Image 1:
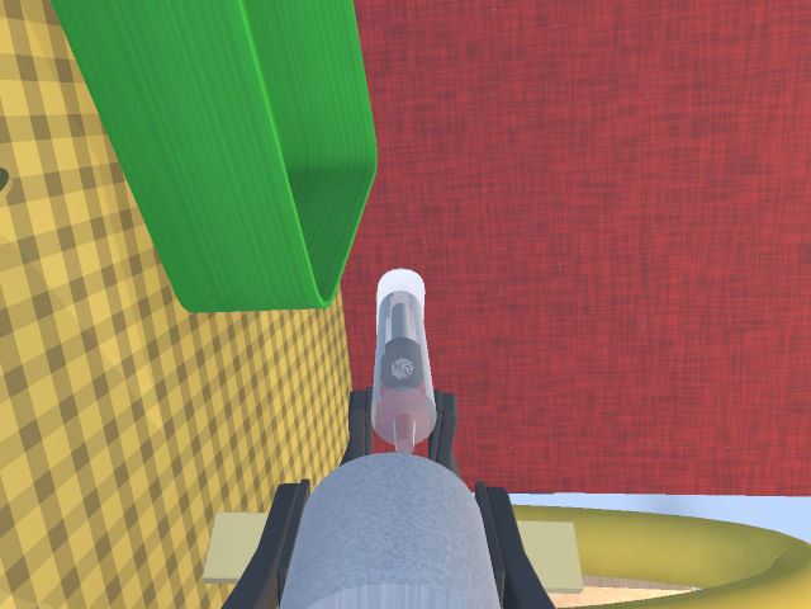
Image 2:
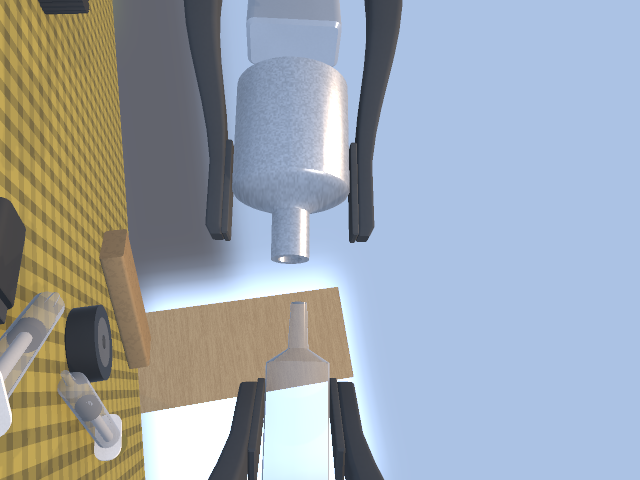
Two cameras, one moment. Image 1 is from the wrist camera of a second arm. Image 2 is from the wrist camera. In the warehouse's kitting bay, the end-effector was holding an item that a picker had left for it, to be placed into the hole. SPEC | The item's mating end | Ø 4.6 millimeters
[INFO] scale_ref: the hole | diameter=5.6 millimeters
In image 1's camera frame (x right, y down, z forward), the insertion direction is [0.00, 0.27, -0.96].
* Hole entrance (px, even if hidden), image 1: [393, 476]
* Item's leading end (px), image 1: [404, 447]
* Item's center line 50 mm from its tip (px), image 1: [401, 354]
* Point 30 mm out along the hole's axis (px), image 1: [394, 403]
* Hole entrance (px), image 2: [290, 259]
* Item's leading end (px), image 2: [298, 302]
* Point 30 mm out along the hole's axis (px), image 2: [287, 395]
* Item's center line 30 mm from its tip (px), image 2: [296, 445]
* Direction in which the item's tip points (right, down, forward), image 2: [0.01, -0.96, 0.29]
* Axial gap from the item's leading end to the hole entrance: 10 mm
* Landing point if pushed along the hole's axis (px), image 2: [299, 259]
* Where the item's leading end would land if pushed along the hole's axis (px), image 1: [405, 475]
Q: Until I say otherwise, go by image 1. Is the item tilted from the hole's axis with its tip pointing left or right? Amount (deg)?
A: Right, 1 degree
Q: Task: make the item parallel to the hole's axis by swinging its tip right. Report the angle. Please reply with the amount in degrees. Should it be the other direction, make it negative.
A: -1
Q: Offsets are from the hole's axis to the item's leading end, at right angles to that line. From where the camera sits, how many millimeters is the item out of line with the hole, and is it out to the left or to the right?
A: 2 mm, to the right
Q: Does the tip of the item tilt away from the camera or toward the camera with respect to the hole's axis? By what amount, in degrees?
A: 0 degrees
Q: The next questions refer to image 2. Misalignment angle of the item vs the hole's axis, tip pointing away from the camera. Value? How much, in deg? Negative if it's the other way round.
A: 0
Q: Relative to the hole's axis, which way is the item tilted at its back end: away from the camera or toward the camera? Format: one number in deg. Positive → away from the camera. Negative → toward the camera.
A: 0
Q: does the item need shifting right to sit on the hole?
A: no
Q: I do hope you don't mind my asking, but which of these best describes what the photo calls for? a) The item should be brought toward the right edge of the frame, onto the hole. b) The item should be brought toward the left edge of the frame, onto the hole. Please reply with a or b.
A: b
